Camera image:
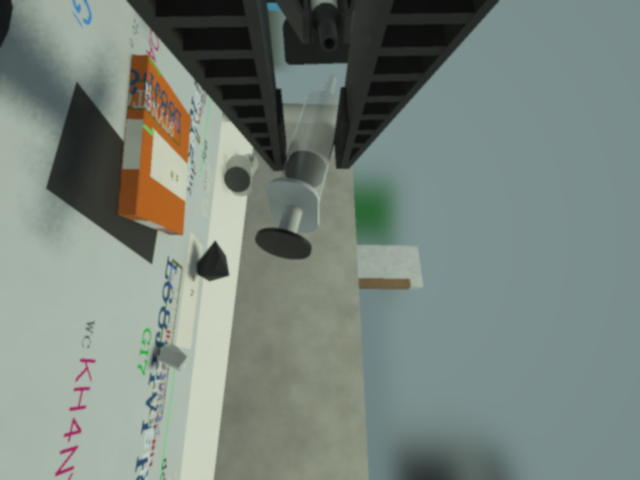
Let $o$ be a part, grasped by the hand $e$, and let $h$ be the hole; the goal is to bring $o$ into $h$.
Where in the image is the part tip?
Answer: (331, 78)
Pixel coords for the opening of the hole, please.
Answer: (329, 43)
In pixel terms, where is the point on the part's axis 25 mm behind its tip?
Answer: (320, 119)
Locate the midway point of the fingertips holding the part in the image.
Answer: (310, 154)
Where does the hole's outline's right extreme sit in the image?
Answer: (334, 42)
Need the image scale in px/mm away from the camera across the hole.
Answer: 2.0
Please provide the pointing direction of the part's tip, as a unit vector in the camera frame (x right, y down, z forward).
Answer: [0.21, -0.87, 0.45]
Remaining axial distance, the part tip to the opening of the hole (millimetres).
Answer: 37 mm
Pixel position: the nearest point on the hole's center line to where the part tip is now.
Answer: (335, 85)
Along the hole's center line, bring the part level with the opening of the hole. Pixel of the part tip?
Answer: (325, 37)
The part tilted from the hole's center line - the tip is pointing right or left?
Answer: Right
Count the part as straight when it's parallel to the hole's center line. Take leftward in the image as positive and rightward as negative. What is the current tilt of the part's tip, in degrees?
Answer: -17°
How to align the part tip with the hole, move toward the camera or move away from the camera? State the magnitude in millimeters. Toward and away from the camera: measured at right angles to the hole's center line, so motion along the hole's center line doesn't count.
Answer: Away, 4 mm
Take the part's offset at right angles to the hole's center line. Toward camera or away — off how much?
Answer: 4 mm toward the camera.
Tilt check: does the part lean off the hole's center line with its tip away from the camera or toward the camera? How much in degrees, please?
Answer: Toward, 6°
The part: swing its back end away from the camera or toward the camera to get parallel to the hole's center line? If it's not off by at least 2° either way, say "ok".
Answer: Toward
